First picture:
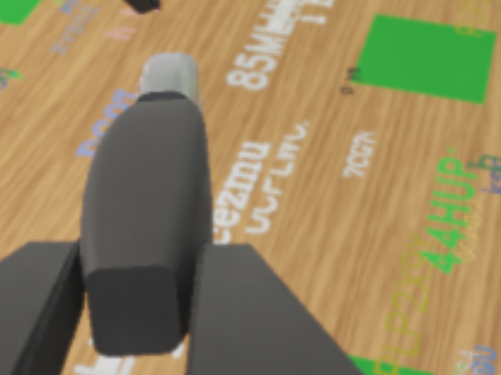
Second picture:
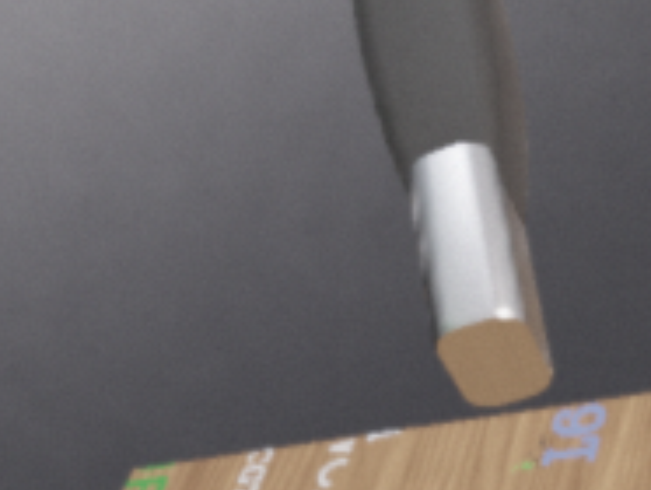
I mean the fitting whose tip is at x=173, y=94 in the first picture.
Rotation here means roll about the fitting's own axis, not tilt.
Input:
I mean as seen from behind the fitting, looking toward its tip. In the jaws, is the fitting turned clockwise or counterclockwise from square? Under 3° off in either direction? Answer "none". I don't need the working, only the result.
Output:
counterclockwise
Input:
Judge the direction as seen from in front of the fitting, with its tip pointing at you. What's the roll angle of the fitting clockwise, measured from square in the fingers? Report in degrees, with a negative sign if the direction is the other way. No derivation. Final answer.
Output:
5
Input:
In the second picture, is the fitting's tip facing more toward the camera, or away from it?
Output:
toward
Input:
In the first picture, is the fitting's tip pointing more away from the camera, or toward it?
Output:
away
